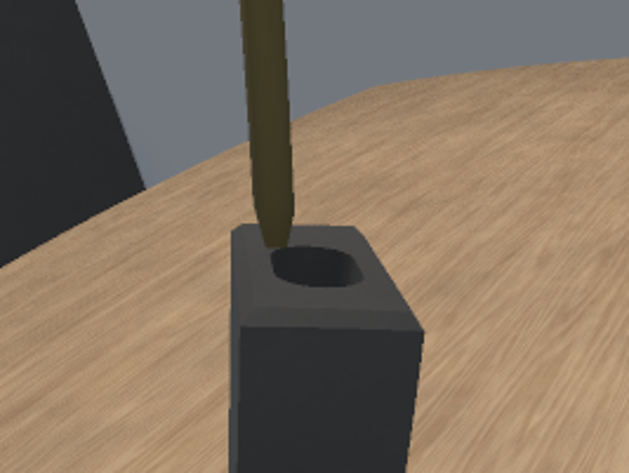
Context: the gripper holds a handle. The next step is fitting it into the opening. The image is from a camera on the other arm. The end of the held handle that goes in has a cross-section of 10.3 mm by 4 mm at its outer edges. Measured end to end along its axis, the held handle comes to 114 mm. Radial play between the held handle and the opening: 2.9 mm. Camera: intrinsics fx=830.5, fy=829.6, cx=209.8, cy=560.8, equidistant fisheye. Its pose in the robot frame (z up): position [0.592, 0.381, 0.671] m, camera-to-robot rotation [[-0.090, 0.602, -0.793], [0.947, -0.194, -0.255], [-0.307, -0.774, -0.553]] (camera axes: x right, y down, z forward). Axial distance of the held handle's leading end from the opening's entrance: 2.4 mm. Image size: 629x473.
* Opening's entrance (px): (315, 265)

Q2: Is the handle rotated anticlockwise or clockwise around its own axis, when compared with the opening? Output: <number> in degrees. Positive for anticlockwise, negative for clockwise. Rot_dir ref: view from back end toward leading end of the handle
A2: +1
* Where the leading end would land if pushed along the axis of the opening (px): (274, 263)
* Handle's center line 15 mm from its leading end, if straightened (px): (278, 110)

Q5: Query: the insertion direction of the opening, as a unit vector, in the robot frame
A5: [0.00, -0.31, -0.95]
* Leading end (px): (275, 242)

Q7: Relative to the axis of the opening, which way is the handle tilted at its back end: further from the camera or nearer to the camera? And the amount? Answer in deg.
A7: 2 deg further
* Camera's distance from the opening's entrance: 9.5 cm

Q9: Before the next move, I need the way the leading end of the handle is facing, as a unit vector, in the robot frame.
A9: [0.04, -0.23, -0.97]

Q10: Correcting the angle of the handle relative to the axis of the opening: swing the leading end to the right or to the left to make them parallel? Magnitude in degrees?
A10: 4 deg left
